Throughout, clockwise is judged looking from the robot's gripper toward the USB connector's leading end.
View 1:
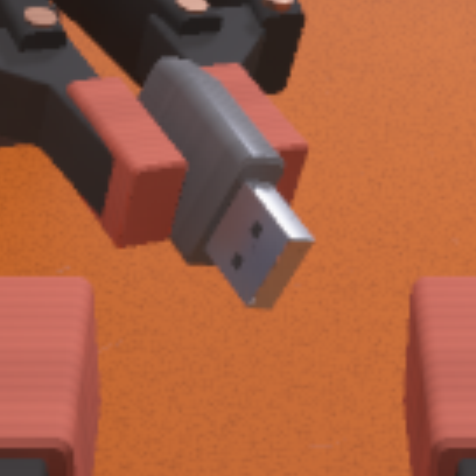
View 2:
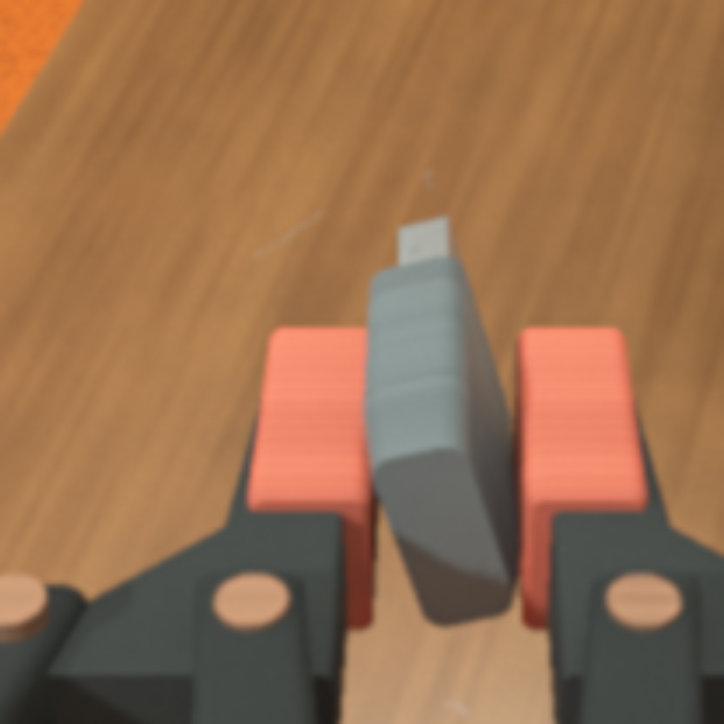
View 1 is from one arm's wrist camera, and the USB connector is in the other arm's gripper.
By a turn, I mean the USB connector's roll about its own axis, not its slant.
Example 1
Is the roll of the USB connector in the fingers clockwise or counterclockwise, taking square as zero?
Counterclockwise

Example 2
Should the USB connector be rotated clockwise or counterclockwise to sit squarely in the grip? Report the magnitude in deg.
Clockwise, 15.3°
